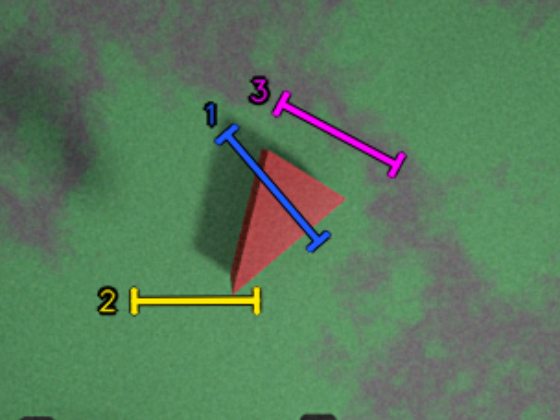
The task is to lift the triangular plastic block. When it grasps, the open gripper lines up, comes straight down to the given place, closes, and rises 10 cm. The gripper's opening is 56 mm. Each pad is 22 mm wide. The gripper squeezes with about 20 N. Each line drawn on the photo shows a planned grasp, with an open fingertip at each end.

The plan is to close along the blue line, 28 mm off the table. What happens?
It's held firmly, and lifts cleanly.
